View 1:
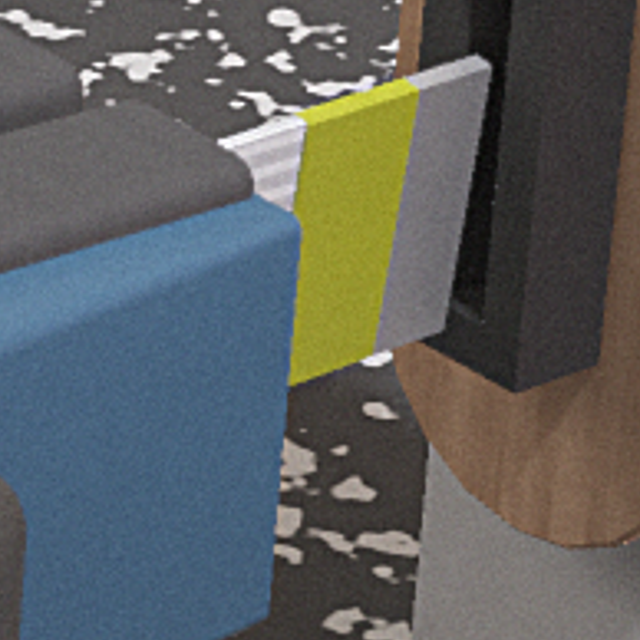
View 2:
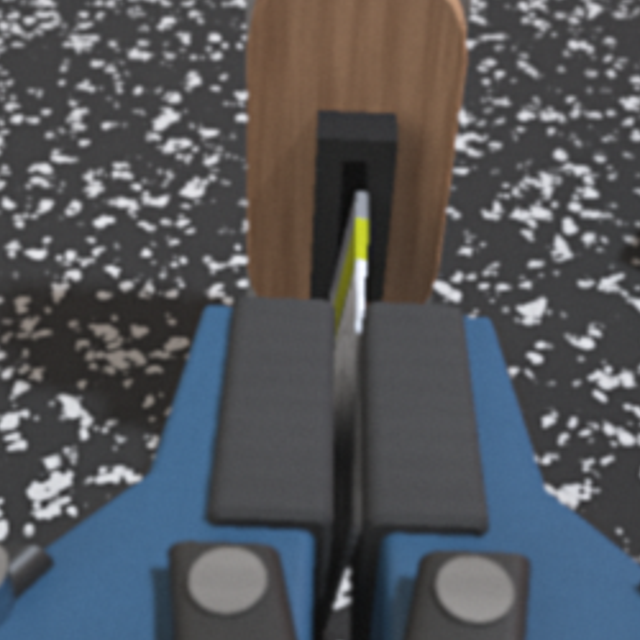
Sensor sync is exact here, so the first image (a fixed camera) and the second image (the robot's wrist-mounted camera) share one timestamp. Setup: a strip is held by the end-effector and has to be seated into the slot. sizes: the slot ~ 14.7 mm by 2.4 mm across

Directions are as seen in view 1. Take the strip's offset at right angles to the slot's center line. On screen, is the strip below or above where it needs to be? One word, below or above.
below

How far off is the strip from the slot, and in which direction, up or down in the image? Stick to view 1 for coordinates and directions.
1.6 mm down

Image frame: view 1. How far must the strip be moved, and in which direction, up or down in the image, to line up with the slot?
1.6 mm up

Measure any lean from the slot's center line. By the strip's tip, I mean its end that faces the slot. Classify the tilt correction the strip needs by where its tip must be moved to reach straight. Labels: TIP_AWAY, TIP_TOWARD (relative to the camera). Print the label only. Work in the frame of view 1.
TIP_AWAY

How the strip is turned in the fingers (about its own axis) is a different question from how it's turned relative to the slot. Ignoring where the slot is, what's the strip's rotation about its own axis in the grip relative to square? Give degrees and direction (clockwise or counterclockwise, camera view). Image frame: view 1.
8° clockwise

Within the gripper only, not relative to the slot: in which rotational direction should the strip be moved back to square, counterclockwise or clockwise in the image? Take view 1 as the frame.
Counterclockwise

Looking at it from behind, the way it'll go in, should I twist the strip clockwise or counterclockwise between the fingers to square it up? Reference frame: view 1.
counterclockwise

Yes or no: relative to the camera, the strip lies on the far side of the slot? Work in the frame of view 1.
Yes

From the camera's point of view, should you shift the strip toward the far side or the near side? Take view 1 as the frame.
The near side

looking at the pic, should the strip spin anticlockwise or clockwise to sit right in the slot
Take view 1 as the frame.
anticlockwise

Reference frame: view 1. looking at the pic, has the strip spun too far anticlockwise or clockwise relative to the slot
clockwise

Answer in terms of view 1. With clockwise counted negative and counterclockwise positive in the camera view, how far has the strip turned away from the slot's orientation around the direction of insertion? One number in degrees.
-8°
